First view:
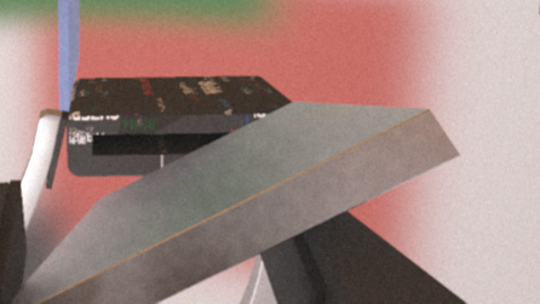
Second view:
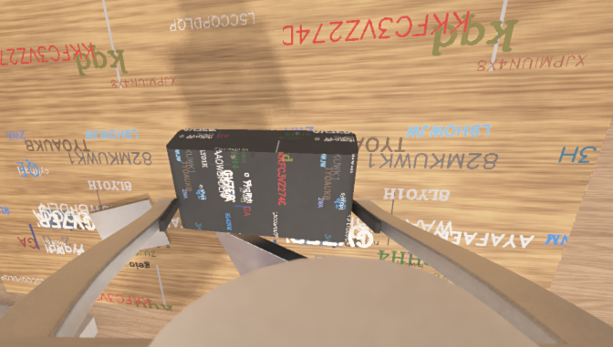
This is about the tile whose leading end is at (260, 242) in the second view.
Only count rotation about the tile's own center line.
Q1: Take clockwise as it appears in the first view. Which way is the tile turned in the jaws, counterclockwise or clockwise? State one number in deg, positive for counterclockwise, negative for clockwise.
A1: 25
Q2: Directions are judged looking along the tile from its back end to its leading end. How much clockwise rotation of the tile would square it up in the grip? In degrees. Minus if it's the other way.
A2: 25
